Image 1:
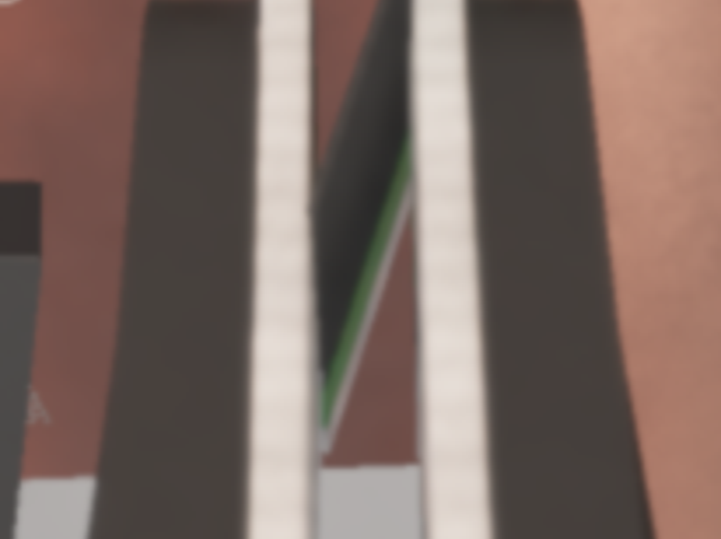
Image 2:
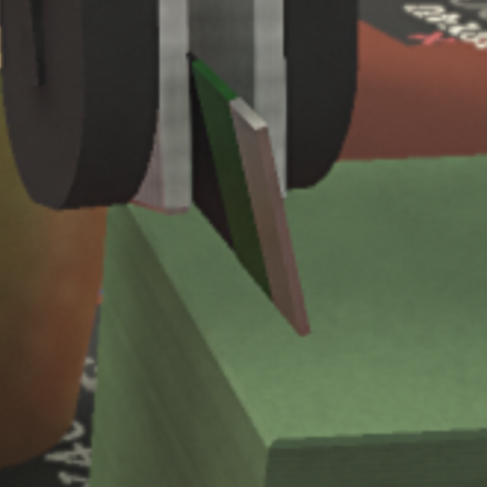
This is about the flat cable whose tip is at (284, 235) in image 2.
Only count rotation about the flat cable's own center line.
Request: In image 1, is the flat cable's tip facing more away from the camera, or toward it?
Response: Away
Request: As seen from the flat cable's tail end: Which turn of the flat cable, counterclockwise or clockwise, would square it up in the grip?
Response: Counterclockwise
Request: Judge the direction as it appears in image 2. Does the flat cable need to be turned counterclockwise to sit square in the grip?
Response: No
